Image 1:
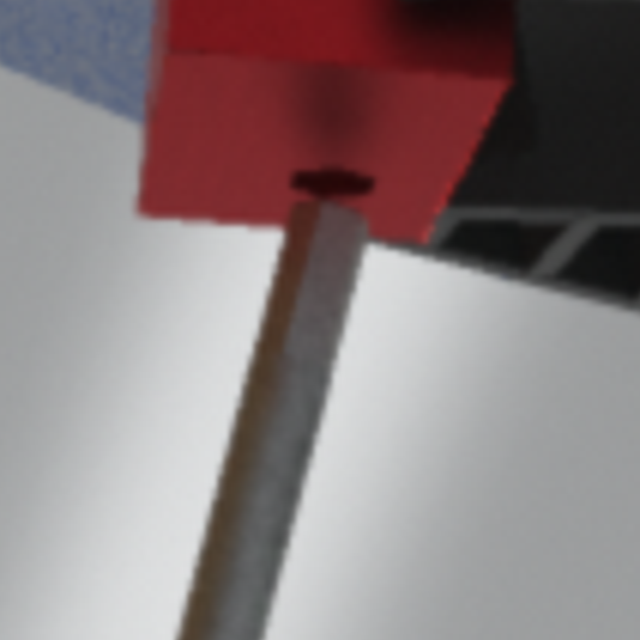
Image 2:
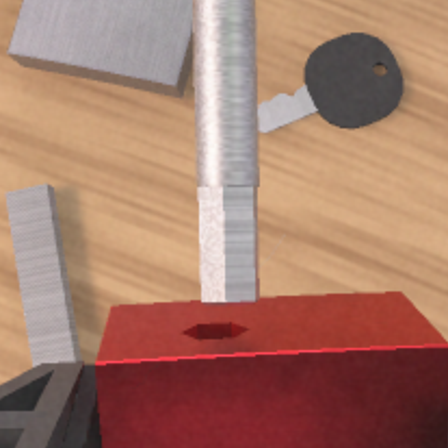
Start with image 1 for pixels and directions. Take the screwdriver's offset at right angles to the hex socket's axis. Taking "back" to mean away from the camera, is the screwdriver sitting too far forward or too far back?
too far forward
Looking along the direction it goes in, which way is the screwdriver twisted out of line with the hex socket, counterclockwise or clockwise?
It's twisted 19° counterclockwise out of line.
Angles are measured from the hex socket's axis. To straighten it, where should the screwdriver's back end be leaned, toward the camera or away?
It should be leaned away from the camera.
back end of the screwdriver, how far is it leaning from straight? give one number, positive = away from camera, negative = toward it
-2°
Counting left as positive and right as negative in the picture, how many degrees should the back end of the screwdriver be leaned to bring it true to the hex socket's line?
-10°
